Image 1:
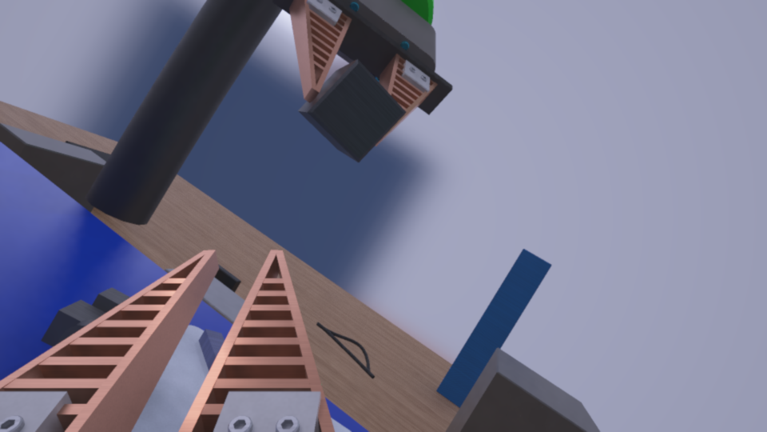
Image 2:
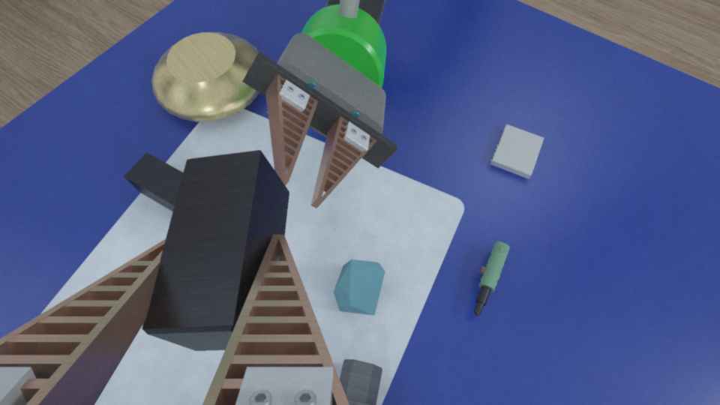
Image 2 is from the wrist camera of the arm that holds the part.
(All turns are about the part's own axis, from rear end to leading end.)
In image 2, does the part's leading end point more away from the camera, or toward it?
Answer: Away
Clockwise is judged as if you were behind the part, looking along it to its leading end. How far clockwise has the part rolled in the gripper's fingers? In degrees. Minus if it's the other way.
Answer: -12
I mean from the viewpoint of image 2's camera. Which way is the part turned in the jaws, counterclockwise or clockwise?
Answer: Counterclockwise
